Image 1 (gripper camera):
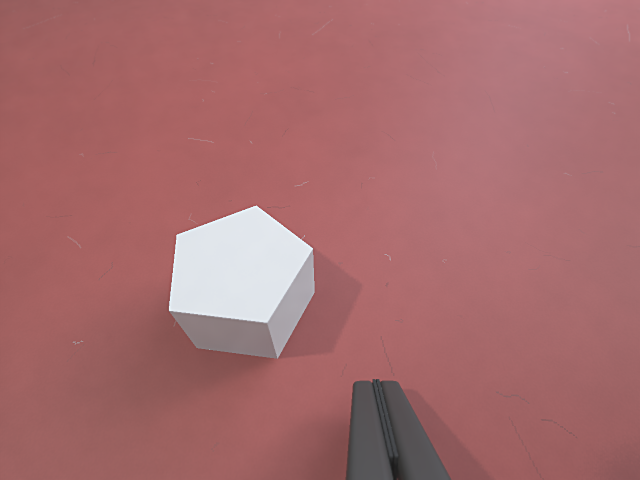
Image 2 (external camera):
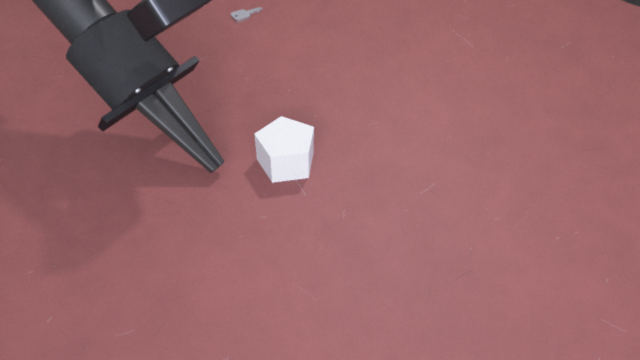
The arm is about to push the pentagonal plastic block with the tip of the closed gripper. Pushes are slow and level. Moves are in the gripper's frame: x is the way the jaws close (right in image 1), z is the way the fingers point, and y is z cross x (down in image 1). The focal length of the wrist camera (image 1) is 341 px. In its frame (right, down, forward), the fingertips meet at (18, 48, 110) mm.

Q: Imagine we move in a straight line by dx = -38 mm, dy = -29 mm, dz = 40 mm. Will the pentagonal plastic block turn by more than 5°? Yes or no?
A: Yes
